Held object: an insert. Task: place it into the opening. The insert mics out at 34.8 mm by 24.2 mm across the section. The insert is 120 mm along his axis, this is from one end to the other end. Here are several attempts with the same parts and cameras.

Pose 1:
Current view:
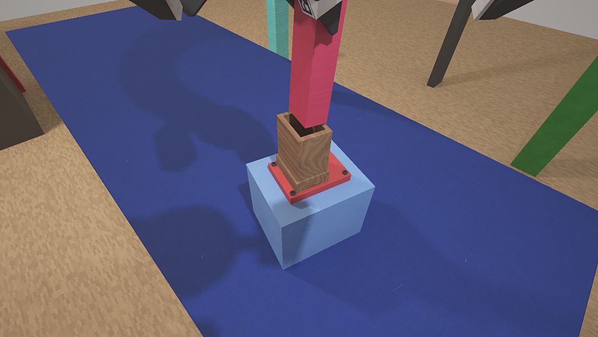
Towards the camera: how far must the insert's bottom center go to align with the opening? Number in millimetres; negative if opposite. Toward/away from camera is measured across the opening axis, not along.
5.0
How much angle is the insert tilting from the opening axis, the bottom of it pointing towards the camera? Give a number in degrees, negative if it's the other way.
2

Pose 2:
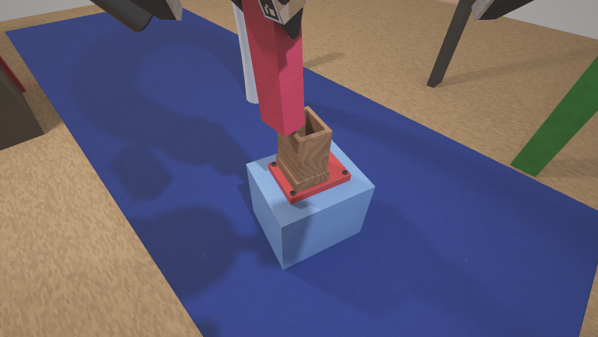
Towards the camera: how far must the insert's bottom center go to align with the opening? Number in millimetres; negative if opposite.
-11.9
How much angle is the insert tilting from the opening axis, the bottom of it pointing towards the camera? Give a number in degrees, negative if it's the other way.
-1

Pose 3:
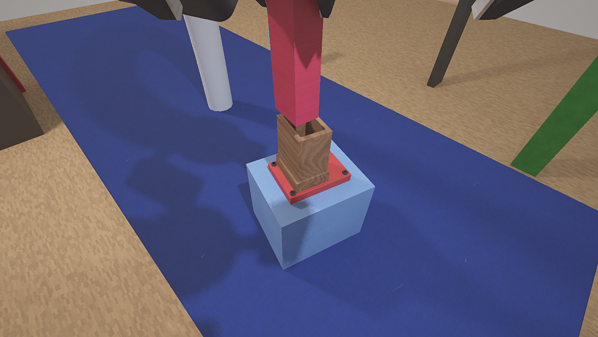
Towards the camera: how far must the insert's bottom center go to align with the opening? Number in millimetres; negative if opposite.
-12.7
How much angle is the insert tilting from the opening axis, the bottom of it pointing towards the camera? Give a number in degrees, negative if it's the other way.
-1

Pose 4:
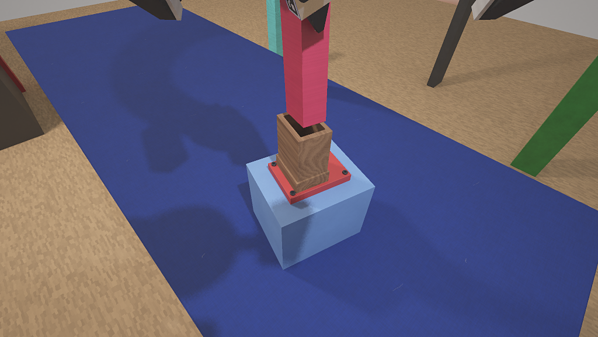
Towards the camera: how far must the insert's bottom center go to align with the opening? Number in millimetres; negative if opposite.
-3.0
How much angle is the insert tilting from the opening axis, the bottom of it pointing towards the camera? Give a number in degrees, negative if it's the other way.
5

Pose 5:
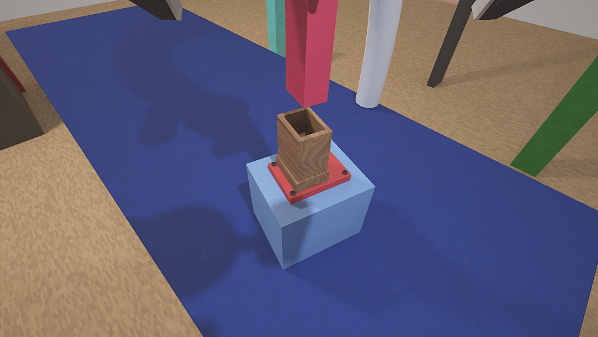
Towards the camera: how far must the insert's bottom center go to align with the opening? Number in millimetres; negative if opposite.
0.6
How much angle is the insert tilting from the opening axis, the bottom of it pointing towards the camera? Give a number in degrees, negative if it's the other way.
0

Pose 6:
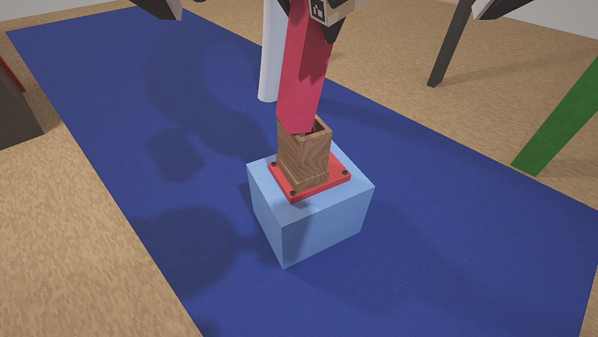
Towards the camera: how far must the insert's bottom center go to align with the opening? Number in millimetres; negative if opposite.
-6.0
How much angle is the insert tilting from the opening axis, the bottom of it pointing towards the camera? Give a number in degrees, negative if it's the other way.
2
